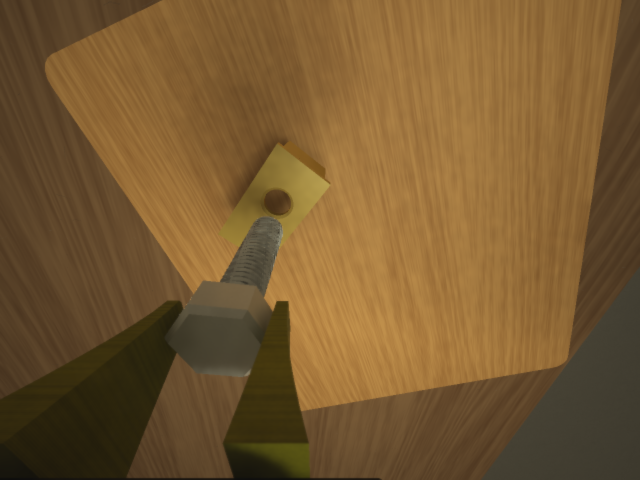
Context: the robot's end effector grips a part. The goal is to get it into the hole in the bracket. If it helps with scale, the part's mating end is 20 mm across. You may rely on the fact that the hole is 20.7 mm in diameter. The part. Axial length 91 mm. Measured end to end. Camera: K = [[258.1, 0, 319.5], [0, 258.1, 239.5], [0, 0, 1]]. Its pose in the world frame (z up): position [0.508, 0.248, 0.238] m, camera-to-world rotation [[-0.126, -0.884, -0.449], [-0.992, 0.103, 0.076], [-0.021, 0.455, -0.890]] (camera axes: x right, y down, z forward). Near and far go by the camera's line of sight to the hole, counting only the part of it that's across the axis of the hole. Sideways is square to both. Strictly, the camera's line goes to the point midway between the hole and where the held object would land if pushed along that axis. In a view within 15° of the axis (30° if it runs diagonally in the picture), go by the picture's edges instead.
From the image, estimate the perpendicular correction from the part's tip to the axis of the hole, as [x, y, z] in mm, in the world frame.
[5.0, -0.7, 0.0]
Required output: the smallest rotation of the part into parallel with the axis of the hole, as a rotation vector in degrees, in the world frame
[-1, 0, 0]
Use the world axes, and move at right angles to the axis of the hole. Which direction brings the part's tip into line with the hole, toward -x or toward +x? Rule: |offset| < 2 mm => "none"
+x
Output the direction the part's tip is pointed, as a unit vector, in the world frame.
[0.00, 0.02, -1.00]
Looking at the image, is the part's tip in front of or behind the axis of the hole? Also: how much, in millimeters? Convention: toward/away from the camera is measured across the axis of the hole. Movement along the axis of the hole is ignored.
4.4 mm behind
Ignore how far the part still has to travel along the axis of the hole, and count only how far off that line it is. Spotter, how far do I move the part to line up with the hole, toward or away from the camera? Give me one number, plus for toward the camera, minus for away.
+4.4 mm
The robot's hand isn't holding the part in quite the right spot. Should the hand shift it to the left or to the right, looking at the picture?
It should shift it to the left.
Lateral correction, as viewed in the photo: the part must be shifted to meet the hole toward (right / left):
Left
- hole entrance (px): (277, 203)
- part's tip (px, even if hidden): (267, 229)
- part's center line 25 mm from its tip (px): (259, 248)
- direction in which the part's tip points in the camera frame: [0.00, -0.46, 0.89]
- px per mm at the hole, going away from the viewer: 1.2
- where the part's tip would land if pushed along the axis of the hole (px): (277, 209)
